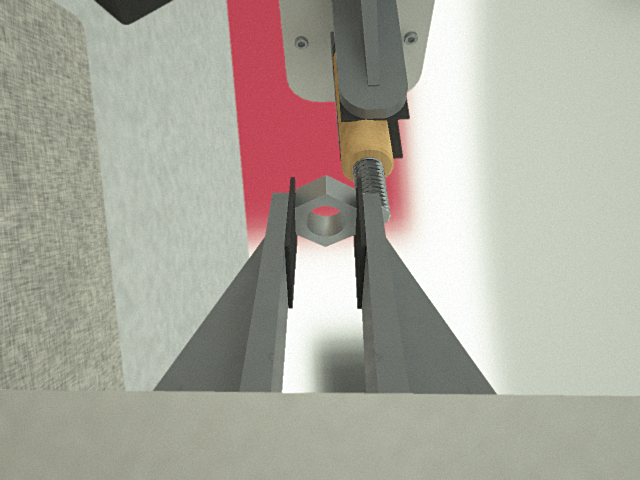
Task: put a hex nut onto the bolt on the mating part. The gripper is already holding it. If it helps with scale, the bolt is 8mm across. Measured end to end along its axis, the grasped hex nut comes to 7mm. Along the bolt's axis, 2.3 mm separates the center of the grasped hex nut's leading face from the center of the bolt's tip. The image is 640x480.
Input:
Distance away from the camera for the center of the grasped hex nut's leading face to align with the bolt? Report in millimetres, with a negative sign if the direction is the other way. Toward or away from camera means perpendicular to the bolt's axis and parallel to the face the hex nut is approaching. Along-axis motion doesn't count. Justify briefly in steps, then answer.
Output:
Leading end at (325, 201), bolt at (374, 217)
Gap along the axis ≈ 2.3 mm
Pushed straight on, it lands at (325, 193)
Its miss has a component of 27.9 px toward the camera
Scale that way ≈ 2.91 px/mm
Offset = 27.9 / 2.91 = 9.6 mm
Answer: 9.6

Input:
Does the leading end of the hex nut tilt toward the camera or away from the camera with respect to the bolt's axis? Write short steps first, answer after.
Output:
If it were straight, the hex nut would be seen about 47° from end-on
It's seen about 38° from end-on
Its tail end leans 47 - 38 = 9° toward the camera, so its leading end points away from the camera
Answer: away

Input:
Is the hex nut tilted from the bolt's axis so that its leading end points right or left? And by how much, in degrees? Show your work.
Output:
Leading end at (325, 201)
10 mm back along its center line: (325, 231)
If it were straight, that would be at (327, 236)
The difference has a component of 1.3 px left
At about 4.81 px/mm, that's 1.3 / 4.81 = 0.3 mm
Its tail end leans asin(0.3 / 10) = 2° that way, so its leading end points right
Answer: right, 2°
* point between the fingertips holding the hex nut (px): (325, 209)
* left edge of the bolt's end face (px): (357, 218)
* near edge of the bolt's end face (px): (373, 206)
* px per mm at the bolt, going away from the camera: 2.8
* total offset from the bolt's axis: 14.3 mm
